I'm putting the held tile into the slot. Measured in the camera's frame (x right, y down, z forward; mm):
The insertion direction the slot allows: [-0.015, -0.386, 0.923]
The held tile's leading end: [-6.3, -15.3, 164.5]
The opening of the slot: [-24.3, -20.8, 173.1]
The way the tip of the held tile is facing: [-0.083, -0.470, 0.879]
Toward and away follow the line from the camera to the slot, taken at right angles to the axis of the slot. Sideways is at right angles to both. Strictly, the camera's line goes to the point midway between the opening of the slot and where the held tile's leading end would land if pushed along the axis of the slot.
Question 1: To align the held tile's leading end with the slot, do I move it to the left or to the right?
left
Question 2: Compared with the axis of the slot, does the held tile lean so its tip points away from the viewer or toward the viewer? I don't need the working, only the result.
toward
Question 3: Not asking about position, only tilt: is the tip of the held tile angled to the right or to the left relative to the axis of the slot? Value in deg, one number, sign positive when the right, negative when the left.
-5
